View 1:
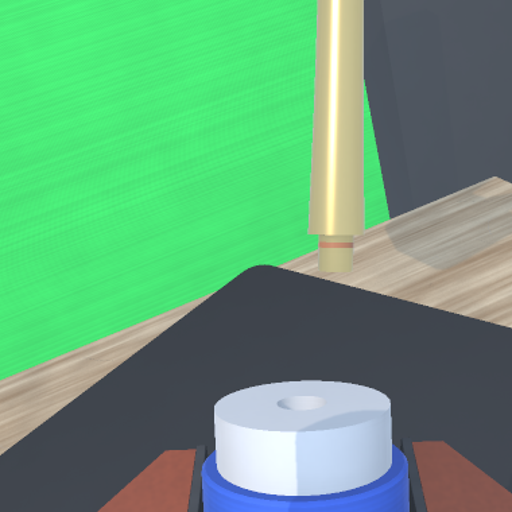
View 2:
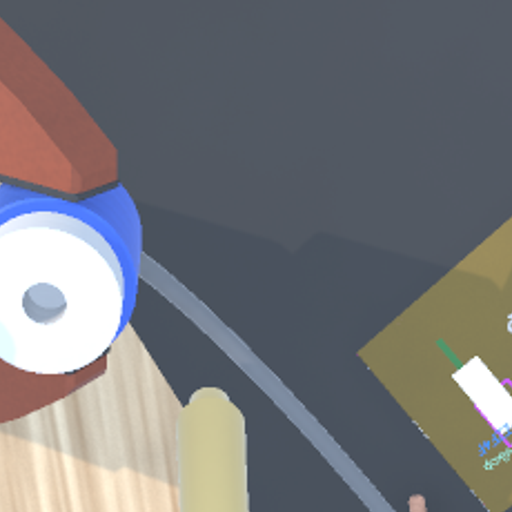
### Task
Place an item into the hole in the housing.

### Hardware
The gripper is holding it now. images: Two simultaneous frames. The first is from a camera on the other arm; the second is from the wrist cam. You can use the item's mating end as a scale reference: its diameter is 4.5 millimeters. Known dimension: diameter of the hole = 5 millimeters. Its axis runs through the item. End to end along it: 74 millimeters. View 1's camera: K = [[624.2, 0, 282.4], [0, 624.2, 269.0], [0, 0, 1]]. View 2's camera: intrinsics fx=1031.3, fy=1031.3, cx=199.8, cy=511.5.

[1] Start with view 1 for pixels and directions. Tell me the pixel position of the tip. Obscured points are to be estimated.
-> (335, 271)
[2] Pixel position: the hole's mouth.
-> (301, 402)
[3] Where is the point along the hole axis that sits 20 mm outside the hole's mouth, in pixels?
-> (293, 201)
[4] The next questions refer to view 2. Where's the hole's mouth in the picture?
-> (44, 303)
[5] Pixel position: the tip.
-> (209, 404)
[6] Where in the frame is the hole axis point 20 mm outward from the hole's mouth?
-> (21, 382)
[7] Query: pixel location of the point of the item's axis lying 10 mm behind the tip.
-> (211, 455)
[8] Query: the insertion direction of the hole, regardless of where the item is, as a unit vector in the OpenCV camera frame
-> [-0.01, -0.55, 0.83]
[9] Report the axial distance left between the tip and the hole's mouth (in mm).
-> 11.6
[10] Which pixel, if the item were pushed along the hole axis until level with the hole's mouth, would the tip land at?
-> (207, 358)
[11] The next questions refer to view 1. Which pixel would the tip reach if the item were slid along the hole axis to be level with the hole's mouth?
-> (338, 359)
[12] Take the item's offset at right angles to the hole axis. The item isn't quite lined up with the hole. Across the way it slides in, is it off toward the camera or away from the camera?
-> away
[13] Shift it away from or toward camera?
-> Toward
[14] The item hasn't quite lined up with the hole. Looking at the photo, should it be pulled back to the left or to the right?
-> It should be pulled back to the left.
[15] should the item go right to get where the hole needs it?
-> no
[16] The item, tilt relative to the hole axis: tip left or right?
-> Left
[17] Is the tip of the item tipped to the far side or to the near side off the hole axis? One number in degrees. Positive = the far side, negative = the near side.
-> -1
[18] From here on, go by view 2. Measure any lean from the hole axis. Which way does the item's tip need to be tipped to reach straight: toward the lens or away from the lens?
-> Away from the lens, by 3°.
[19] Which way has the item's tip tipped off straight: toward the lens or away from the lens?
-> Toward the lens, by 3°.
